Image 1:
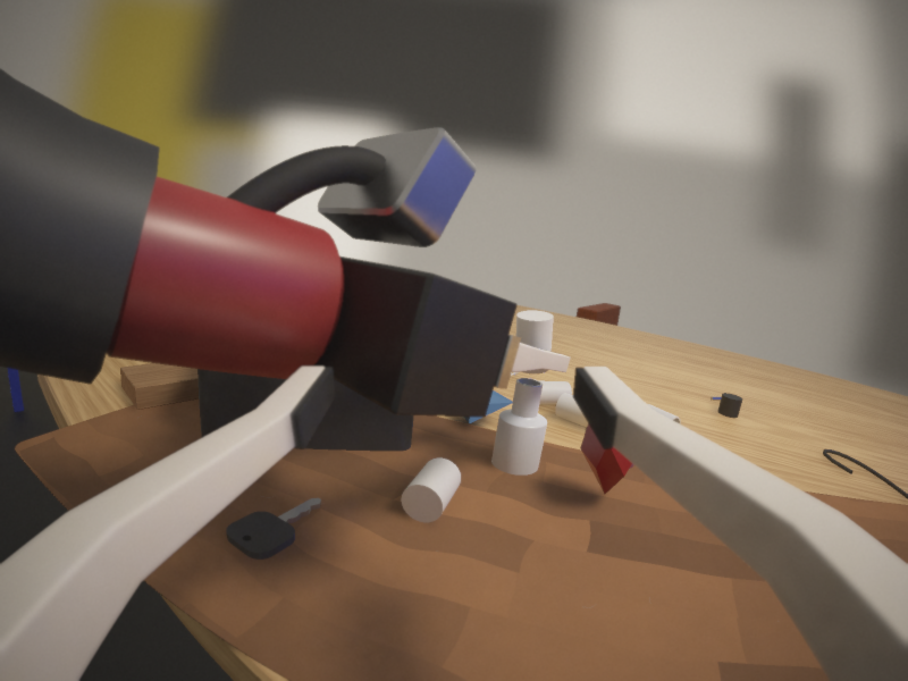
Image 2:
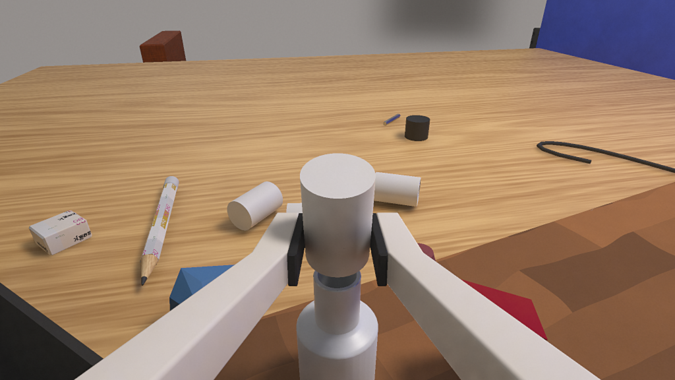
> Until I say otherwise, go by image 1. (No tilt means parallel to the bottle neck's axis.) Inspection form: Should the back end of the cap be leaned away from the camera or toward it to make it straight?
The back end should be leaned 9° away from the camera.

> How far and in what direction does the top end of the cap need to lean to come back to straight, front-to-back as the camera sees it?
9° away from the camera

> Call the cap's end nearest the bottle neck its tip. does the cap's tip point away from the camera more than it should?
yes

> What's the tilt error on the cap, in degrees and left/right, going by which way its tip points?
5° right

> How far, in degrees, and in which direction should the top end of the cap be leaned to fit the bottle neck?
5° to the right
